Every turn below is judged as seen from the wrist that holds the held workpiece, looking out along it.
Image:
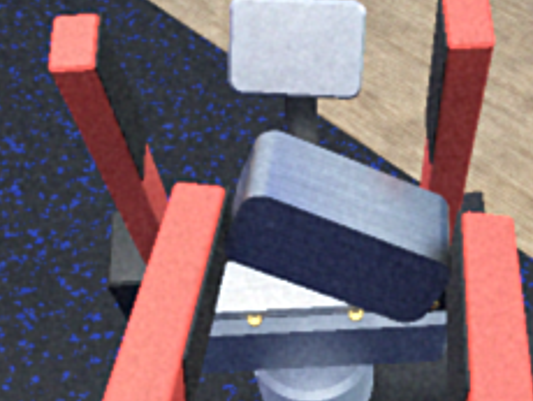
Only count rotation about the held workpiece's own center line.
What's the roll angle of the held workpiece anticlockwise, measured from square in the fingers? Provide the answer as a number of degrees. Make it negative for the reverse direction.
-19.1
